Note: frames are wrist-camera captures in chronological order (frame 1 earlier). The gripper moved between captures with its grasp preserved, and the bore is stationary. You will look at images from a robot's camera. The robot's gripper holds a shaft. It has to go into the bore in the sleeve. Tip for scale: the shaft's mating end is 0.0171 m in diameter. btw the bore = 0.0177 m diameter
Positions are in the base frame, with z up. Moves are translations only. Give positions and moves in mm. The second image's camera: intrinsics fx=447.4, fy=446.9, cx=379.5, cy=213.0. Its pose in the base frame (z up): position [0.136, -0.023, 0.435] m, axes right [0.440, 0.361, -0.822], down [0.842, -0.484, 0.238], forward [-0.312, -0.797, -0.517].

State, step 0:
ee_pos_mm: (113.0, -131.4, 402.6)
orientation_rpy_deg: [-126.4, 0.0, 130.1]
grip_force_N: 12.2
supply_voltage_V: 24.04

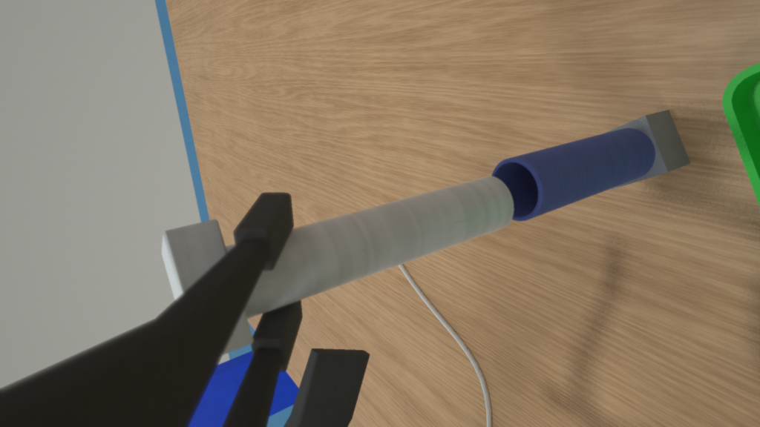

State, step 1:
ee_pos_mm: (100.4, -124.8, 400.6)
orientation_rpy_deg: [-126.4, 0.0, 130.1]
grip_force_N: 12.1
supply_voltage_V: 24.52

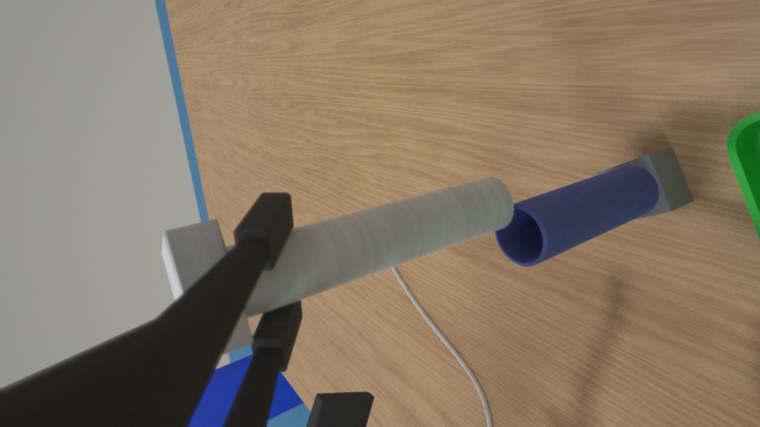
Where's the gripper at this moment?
(100.4, -124.8, 400.6)
